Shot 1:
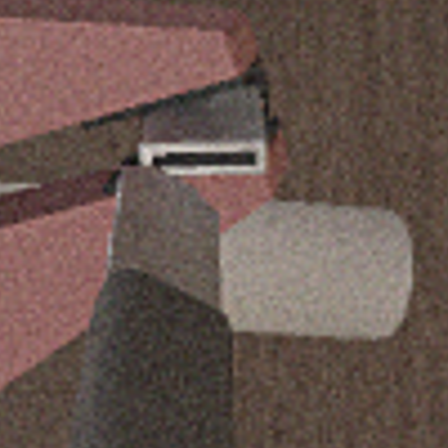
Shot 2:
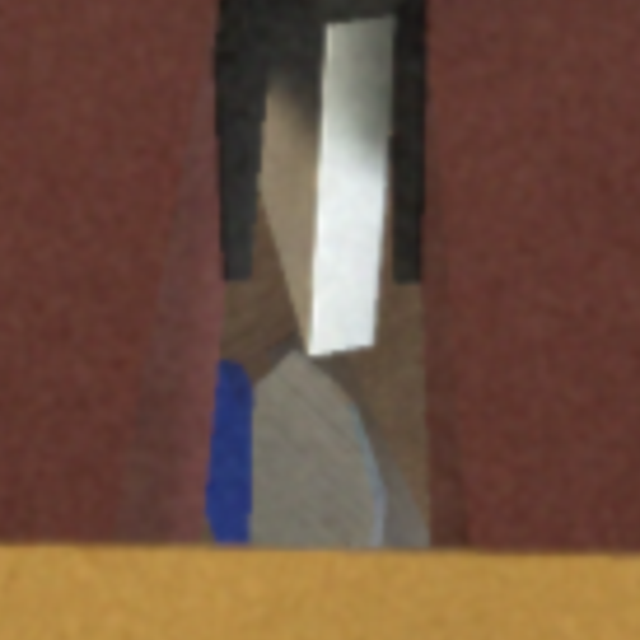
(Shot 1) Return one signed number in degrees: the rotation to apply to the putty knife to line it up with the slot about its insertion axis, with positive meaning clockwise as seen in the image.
-29
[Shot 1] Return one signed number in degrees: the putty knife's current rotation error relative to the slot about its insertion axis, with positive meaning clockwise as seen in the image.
29
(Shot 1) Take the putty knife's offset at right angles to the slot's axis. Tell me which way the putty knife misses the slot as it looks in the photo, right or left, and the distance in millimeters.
Left, 5 millimeters
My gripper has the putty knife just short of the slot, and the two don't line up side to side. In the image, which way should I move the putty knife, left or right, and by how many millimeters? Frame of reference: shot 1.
Right, 5 mm
